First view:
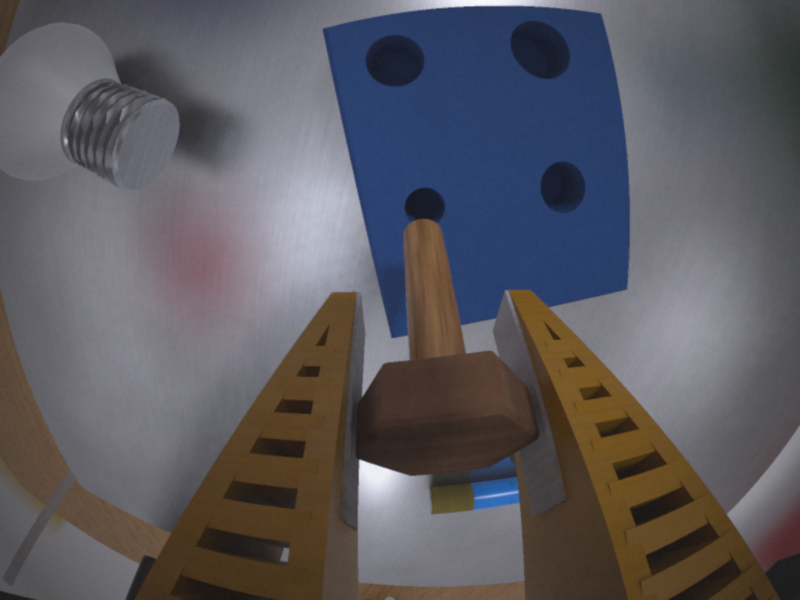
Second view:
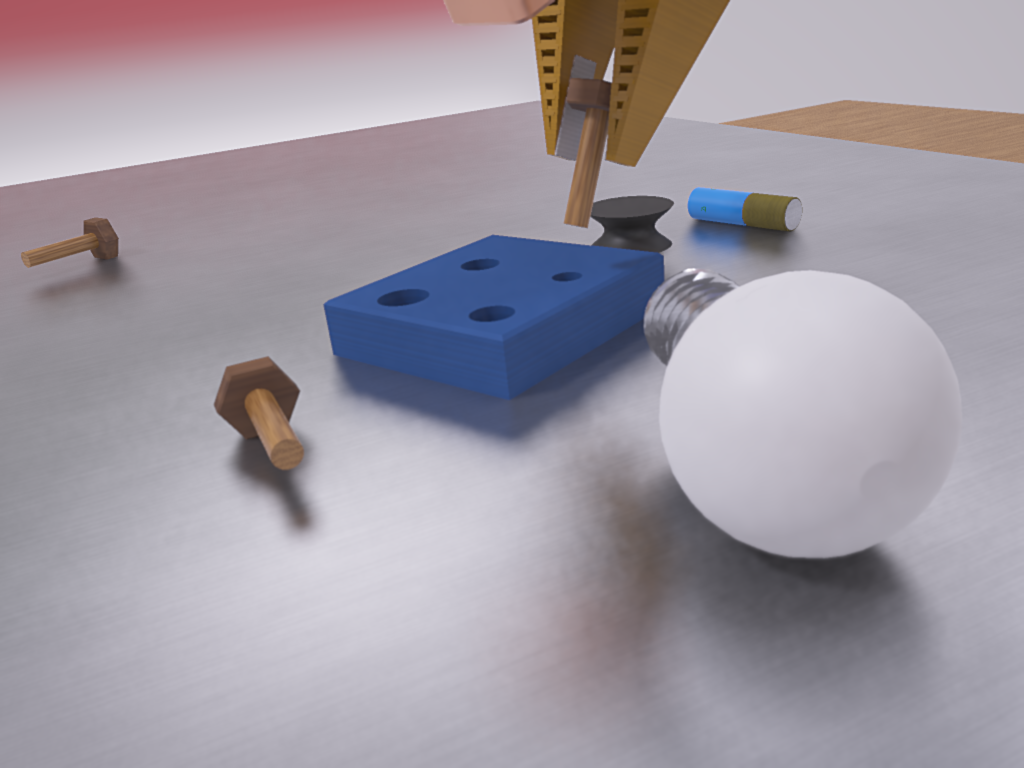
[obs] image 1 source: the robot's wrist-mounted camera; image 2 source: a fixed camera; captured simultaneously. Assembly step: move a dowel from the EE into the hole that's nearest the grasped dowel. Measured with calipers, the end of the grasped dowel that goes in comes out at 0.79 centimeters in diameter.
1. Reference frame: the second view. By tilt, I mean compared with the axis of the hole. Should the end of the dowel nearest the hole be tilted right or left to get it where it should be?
right
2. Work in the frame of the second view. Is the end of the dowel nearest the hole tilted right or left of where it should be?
left
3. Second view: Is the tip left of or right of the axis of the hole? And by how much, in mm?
Right, 3.9 mm
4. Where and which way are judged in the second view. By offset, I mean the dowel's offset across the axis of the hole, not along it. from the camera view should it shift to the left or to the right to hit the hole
to the left
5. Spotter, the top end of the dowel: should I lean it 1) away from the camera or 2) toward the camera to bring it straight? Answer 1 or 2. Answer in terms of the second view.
2
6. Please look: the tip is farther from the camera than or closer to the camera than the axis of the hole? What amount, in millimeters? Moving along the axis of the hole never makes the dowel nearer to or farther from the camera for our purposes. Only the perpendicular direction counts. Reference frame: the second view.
Farther, 1.0 mm
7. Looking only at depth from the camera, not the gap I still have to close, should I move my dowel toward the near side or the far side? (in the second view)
Toward the near side.
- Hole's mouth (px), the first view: [424, 207]
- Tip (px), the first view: [422, 235]
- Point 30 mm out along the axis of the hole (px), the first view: [442, 232]
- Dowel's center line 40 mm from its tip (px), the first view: [445, 430]
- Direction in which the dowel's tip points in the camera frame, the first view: [-0.02, -0.71, 0.71]
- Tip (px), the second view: [575, 225]
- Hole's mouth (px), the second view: [567, 276]
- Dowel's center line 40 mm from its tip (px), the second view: [602, 95]
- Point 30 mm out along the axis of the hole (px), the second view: [559, 183]
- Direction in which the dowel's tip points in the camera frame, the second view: [-0.19, 0.97, 0.17]
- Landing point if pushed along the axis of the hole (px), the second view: [579, 274]
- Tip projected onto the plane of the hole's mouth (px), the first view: [417, 221]
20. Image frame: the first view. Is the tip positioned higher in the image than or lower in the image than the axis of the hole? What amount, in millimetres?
Lower, 3.6 mm
